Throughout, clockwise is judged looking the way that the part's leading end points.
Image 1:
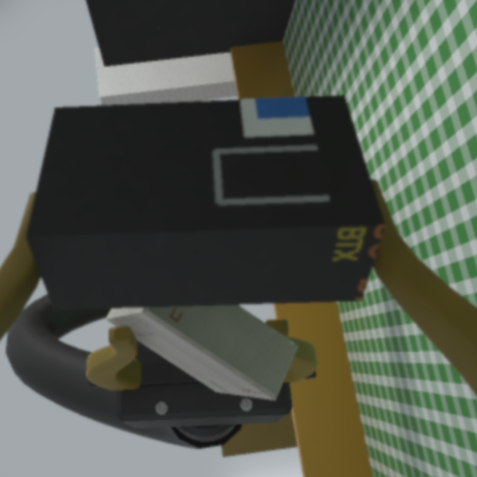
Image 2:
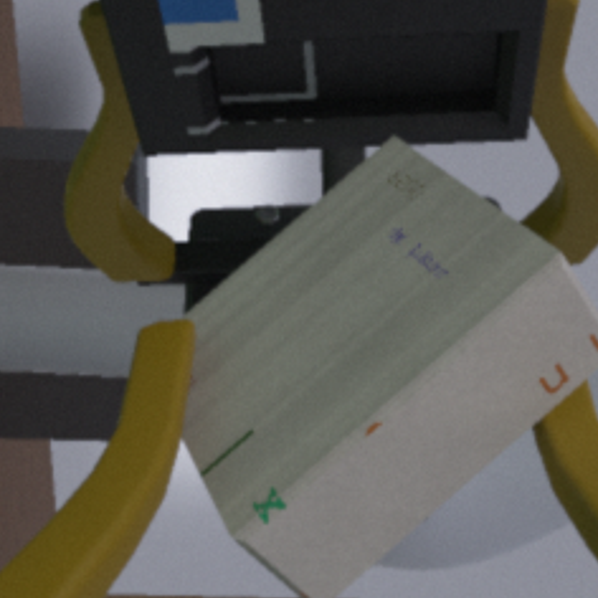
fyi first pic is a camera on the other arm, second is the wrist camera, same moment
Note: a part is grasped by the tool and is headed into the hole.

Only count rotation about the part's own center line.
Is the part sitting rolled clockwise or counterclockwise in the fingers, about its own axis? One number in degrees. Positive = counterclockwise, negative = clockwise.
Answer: 33
